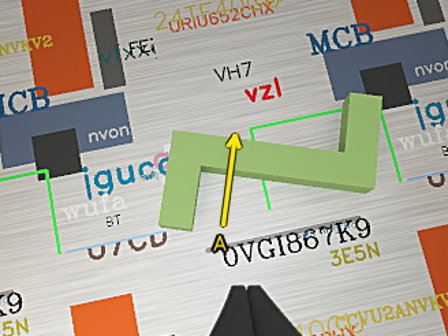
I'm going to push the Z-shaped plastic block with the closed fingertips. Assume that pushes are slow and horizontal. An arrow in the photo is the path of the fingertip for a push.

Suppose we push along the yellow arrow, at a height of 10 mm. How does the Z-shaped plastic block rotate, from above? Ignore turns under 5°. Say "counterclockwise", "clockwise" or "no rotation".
clockwise
